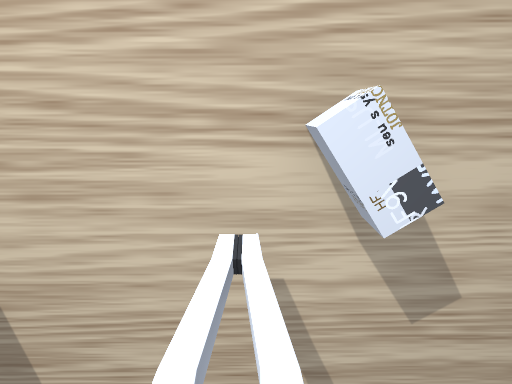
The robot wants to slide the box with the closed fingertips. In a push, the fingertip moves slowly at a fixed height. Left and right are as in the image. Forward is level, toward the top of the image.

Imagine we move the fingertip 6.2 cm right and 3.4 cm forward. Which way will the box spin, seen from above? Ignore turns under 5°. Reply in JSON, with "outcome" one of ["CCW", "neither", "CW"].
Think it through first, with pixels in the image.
The push goes from (239, 241) to (362, 178).
In the image, it goes mostly right.
The center of mass is at (369, 161).
The push's line passes below the center of mass.
Pushing right, below the center of mass, turns it counterclockwise.
Answer: {"outcome": "CCW"}
